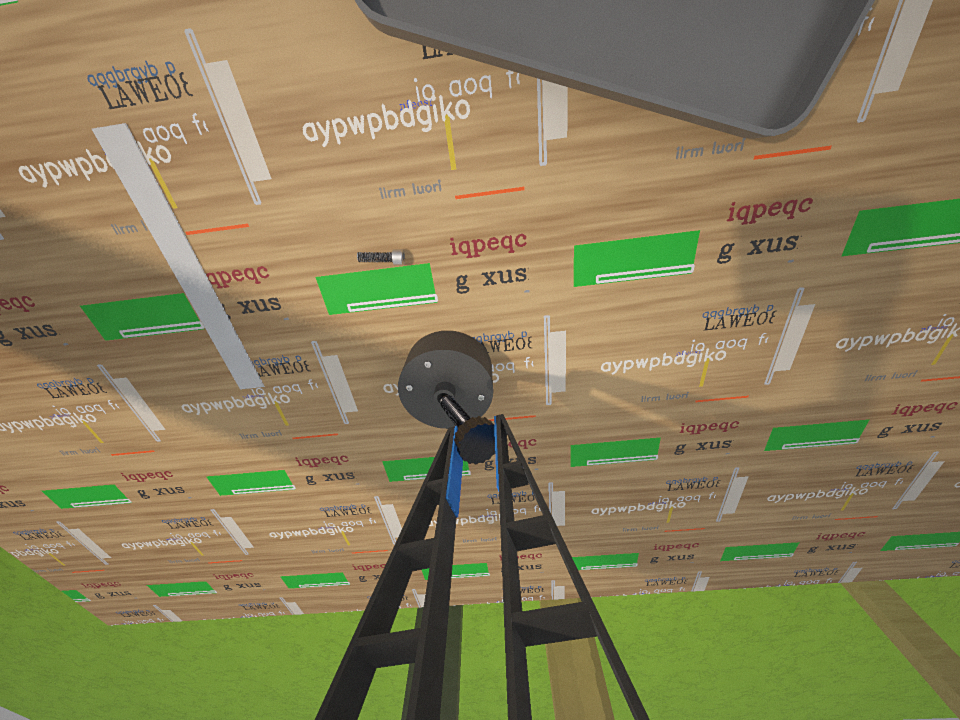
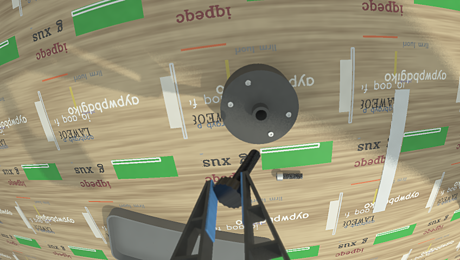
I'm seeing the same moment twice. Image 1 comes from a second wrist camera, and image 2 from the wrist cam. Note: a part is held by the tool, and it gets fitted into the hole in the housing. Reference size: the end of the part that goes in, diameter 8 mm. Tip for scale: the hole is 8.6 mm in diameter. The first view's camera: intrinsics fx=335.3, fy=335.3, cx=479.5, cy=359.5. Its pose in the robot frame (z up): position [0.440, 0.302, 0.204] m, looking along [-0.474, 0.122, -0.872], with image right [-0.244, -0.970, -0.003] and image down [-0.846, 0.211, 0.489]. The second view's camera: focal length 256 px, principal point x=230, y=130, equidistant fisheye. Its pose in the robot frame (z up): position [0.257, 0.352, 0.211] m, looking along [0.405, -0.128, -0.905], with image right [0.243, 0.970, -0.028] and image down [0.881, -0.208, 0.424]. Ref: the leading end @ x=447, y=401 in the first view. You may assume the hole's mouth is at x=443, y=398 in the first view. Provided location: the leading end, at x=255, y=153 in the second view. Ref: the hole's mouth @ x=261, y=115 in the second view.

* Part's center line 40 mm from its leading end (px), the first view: x=479, y=442
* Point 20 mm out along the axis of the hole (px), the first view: x=440, y=419
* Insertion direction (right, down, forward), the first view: [0.00, -0.49, 0.87]
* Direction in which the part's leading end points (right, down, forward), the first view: [-0.41, -0.31, 0.85]
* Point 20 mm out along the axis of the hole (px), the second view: x=263, y=126
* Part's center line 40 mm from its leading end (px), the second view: x=228, y=194
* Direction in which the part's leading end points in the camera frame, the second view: [0.44, -0.51, 0.74]
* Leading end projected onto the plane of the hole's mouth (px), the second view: x=253, y=136
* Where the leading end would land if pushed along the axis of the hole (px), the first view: x=451, y=374

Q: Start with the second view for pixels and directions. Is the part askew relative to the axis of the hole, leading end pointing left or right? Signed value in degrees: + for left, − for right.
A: -26.0

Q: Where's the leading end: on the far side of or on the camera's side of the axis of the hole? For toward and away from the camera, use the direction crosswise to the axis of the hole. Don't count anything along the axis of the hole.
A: Far side

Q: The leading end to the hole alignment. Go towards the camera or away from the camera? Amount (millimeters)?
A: Towards, 15.9 mm

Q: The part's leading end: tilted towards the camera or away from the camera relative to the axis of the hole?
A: Towards

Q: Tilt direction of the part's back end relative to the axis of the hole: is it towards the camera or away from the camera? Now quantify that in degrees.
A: Away, 3.9 deg
